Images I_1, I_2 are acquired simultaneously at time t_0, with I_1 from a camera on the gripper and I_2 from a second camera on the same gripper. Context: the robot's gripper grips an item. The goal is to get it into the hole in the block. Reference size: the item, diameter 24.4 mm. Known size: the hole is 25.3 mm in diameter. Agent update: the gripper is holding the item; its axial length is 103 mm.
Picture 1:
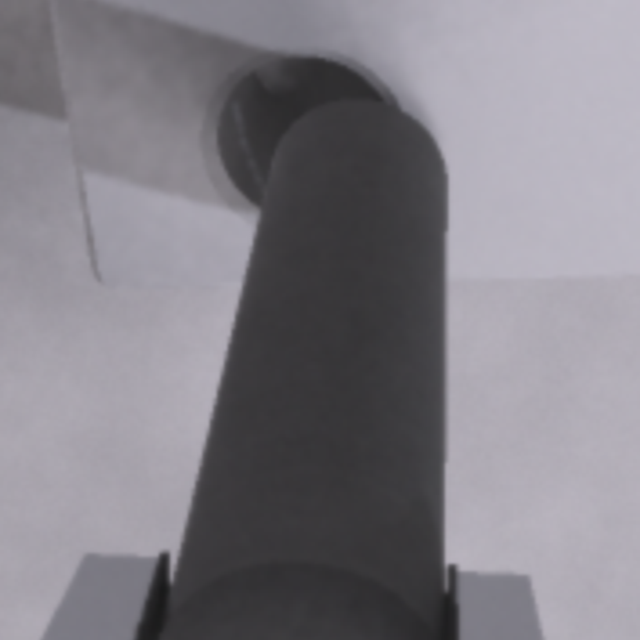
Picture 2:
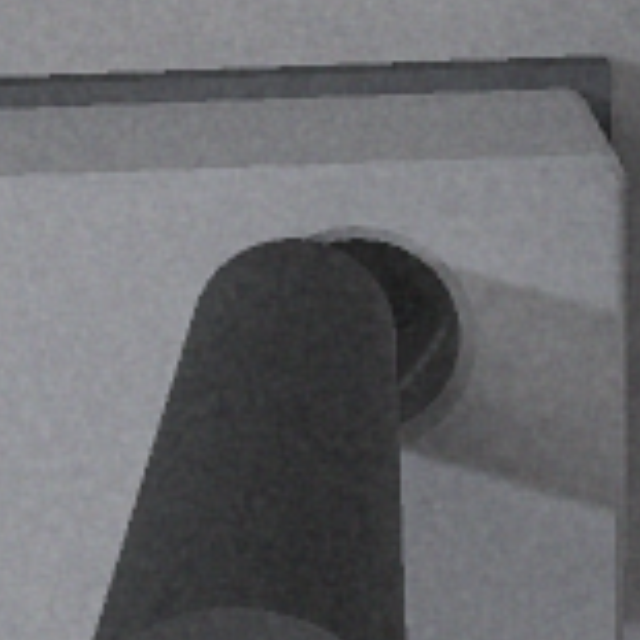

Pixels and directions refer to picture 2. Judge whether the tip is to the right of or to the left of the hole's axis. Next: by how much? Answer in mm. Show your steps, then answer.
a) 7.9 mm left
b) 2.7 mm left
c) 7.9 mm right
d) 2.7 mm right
Tip at [293, 337], hole at [358, 342]
Gap along the axis ≈ 6.3 mm
Pushed straight in, it lands at [295, 322]
Its miss has a component of 64.3 px left
Scale that way ≈ 8.17 px/mm
Offset = 64.3 / 8.17 = 7.9 mm
Answer: a
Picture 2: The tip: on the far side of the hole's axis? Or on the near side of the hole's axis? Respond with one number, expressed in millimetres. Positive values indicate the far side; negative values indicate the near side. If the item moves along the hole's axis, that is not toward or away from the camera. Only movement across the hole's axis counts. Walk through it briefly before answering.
Picture 2: tip at [293, 337], hole at [358, 342]
Picture 1: tip at [359, 182], hole at [306, 147]
Let g be the gap along the axis, d the offset away from picture 2's camera, and s the offset to the right in picture 2
s ≈ -7.9 mm
In picture 2 it looks -0.3 mm out along the axis: 0.3 g + 0.95 d + 0.05 s = -0.3
In picture 1 it looks 3.2 mm out along the axis: 0.39 g - 0.91 d + 0.12 s = 3.2
Solving: g = 6.3 mm, d = -1.9 mm
Answer: -1.9
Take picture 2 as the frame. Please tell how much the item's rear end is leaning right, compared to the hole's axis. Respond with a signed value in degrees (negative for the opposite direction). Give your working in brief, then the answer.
Tip at [293, 337]
50 mm back along its center line: [273, 490]
If it were straight, that would be at [273, 490]
The difference has a component of 0.0 px left
At about 10.5 px/mm, that's 0.0 / 10.5 = 0.0 mm
Its rear end leans asin(0.0 / 50) = 0° that way
Answer: 0
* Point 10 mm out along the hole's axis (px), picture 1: [300, 176]
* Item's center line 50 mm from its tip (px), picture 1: [337, 364]
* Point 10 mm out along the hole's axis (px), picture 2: [357, 367]
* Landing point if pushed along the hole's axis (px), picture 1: [361, 164]
